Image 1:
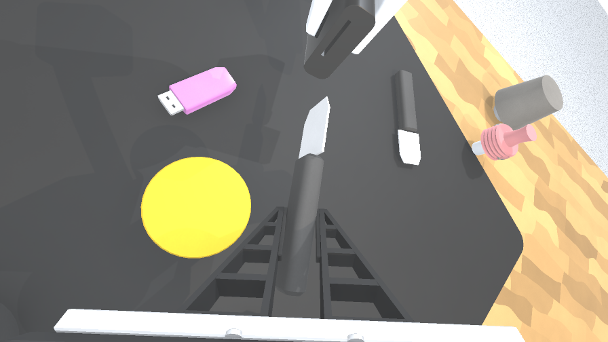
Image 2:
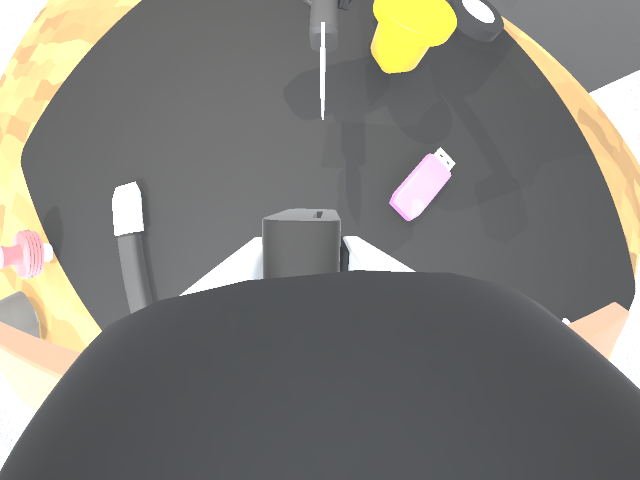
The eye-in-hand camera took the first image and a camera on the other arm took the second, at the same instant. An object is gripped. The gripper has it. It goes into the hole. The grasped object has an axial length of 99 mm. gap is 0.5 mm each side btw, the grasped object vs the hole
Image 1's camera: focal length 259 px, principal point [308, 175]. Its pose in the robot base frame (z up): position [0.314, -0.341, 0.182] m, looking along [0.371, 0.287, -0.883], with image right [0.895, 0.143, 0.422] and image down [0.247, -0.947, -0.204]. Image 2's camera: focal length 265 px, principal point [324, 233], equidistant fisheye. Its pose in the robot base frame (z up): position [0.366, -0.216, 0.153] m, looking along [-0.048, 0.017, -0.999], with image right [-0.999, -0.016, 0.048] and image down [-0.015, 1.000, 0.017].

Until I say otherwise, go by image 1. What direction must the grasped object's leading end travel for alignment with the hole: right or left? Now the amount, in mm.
Right, 6.7 mm

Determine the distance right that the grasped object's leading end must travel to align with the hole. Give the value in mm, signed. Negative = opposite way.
6.7

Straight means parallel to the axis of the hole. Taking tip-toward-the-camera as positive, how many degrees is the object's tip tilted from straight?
7 degrees

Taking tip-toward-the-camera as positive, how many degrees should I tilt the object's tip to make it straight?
-7 degrees

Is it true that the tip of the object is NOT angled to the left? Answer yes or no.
yes

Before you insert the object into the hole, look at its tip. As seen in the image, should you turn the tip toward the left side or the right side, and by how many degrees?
The left side, 3 degrees

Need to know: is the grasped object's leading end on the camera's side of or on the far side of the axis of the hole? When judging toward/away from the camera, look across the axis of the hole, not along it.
Far side

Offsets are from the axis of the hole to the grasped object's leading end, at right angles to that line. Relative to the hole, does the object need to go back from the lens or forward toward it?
Forward toward the lens, 11.8 mm.

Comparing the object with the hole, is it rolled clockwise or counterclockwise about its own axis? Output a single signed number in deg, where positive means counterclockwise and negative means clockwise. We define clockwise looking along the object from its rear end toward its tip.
0

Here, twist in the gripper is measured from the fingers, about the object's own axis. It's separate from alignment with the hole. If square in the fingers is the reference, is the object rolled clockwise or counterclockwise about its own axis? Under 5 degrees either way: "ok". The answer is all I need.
Clockwise
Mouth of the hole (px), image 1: [335, 39]
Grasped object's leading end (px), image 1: [318, 103]
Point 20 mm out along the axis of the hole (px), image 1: [333, 65]
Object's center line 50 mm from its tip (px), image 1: [304, 189]
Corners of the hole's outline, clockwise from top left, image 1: [348, 19], [351, 21], [323, 56], [321, 54]
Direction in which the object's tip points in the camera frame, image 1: [0.15, -0.95, 0.28]
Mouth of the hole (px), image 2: [318, 214]
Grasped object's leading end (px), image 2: [322, 110]
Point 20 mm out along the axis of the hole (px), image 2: [319, 149]
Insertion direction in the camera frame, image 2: [-0.02, 0.99, 0.14]
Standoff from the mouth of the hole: 37.4 mm
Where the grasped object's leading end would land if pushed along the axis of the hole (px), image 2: [319, 211]
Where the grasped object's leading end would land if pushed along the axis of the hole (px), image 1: [322, 55]
